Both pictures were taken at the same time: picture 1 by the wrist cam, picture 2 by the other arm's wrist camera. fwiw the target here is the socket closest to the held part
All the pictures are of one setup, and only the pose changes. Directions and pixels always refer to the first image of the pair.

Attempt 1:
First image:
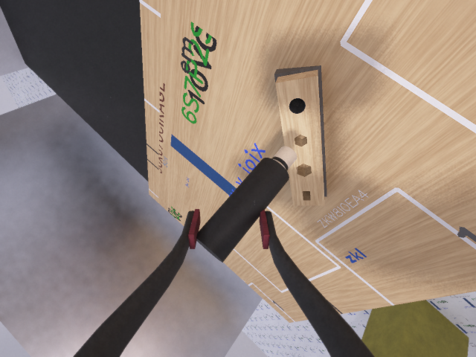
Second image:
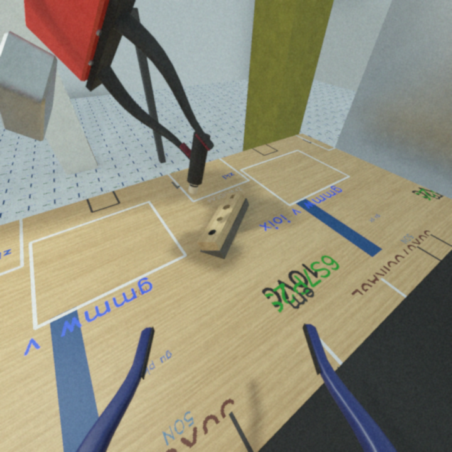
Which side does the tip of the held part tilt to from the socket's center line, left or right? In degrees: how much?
Right, 26°
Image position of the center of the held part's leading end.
(289, 153)
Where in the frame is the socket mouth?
(297, 106)
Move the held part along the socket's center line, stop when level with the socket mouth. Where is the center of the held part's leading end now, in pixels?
(296, 108)

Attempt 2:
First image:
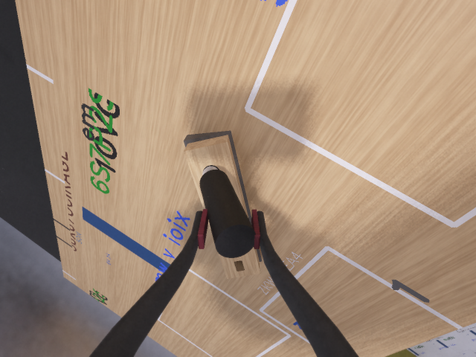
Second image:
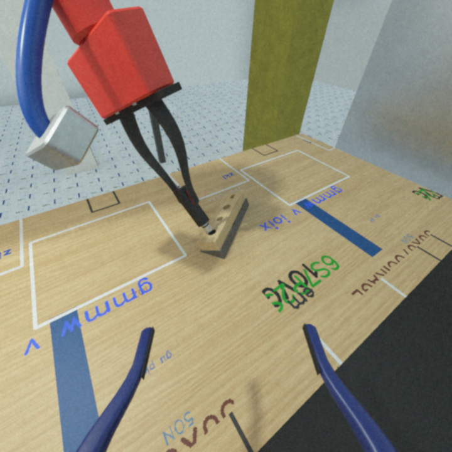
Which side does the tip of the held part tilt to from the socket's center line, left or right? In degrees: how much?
Left, 14°
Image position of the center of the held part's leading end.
(210, 173)
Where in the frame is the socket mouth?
(211, 173)
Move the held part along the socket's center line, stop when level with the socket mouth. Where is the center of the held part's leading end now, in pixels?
(211, 169)
